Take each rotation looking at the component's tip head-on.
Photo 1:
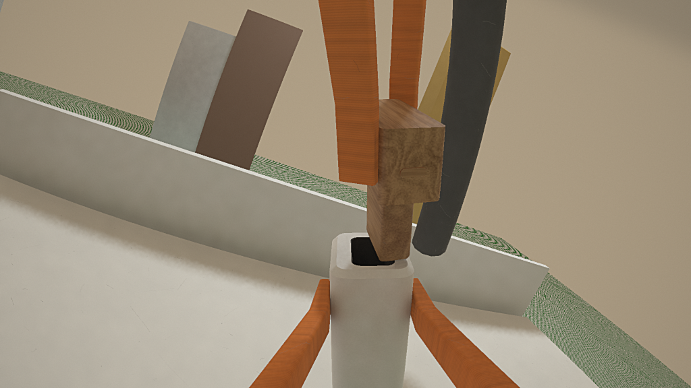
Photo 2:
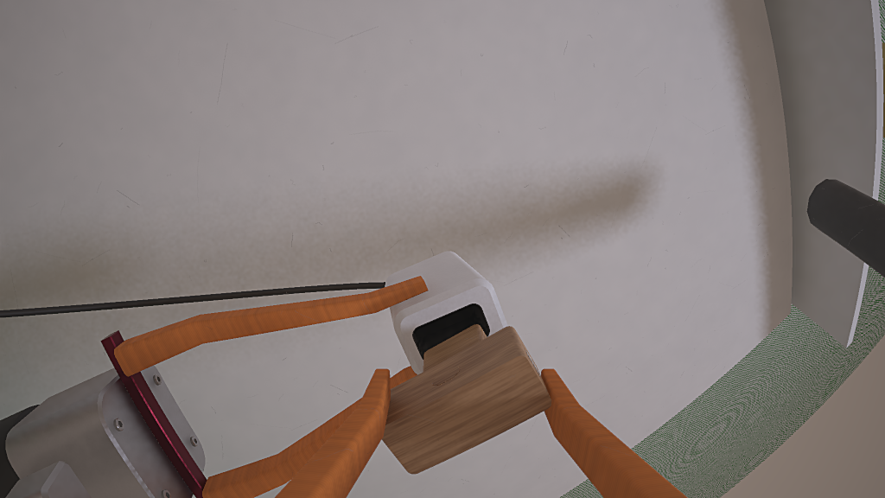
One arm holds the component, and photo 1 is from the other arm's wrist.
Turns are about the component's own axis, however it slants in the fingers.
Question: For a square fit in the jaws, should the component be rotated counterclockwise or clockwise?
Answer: counterclockwise
